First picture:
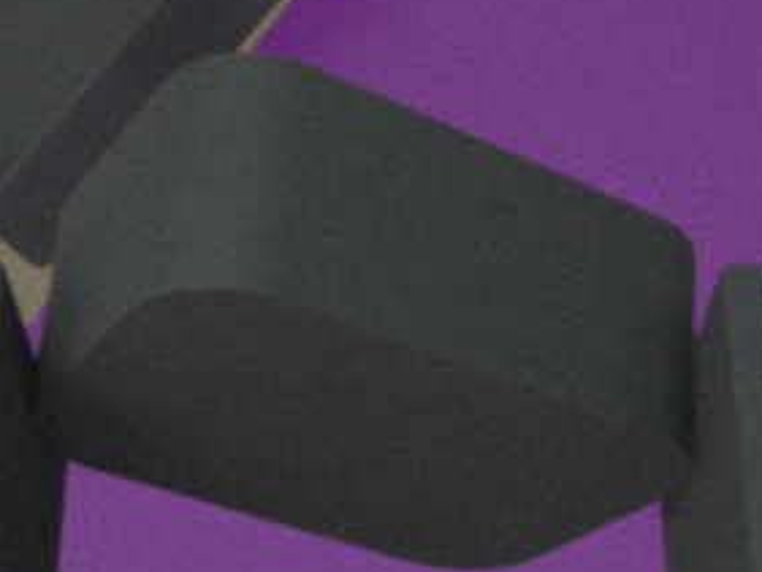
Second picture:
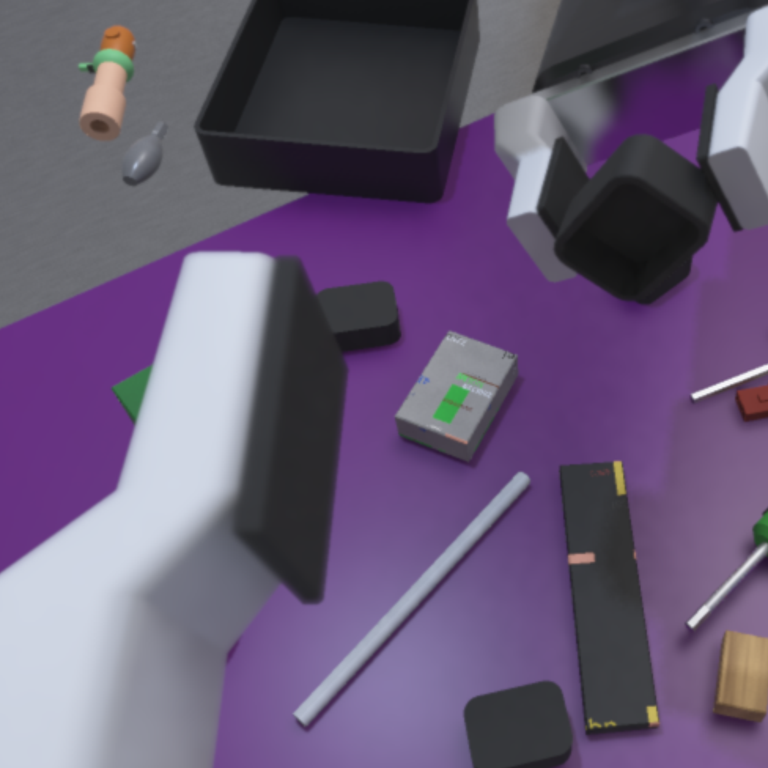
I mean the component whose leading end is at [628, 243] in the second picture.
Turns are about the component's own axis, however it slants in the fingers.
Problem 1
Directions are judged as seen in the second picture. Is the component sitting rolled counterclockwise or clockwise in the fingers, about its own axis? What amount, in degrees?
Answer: counterclockwise, 30 degrees

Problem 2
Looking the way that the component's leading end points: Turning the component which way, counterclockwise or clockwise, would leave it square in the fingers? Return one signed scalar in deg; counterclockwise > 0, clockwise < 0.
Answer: 30
